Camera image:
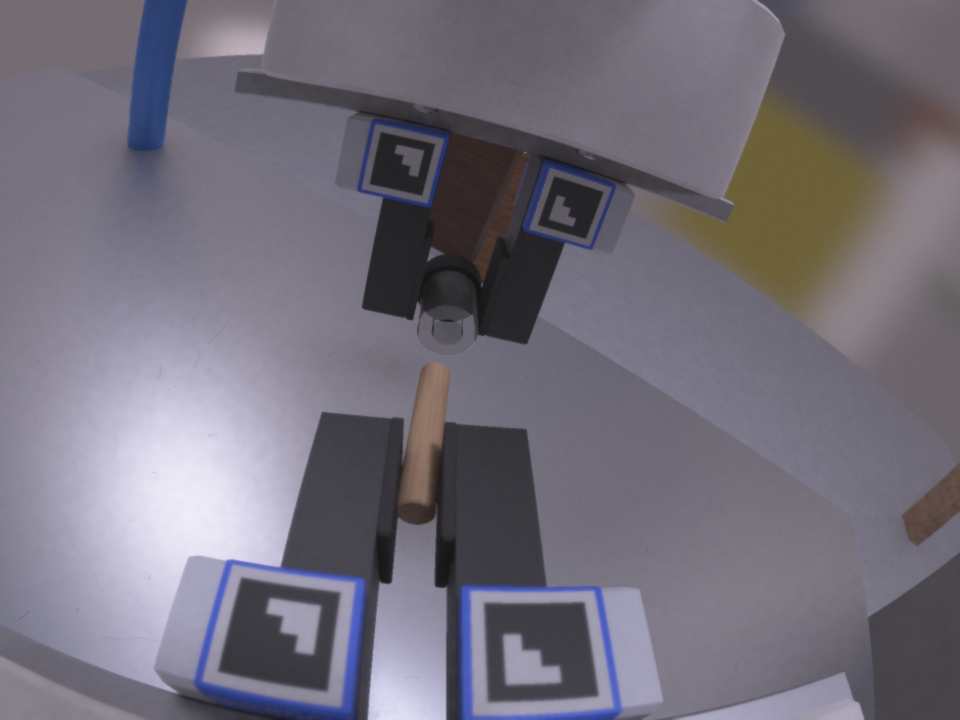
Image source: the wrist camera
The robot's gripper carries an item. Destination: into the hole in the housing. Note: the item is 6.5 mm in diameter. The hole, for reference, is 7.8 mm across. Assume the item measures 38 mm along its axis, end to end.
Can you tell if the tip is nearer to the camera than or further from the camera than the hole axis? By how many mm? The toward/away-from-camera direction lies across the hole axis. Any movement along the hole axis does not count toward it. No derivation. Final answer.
2.1 mm nearer
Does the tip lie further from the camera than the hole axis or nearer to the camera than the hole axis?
Nearer
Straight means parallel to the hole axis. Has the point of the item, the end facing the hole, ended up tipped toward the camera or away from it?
Away from it
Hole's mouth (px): (447, 332)
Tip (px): (435, 373)
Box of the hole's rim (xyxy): [431, 319, 463, 345]
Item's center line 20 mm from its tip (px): (425, 437)
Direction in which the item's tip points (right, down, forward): [0.02, -0.56, 0.83]
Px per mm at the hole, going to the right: 4.0
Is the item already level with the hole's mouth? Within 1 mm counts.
No
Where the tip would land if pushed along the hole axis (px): (438, 324)
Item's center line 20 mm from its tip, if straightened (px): (430, 442)
